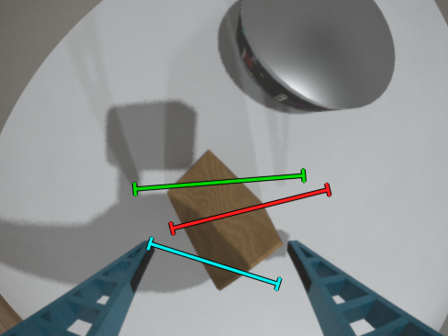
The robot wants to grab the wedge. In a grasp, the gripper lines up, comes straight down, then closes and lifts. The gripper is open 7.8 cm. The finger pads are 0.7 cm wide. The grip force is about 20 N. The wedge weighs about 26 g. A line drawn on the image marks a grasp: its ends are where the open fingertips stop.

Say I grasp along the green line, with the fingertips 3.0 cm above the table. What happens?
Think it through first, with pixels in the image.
Open fingertips: (135, 189) and (303, 175)
Way in: clear.
Between the pads: nothing. They close 0.6 cm to the side of it.
Answer: The fingers miss it, and close on air.
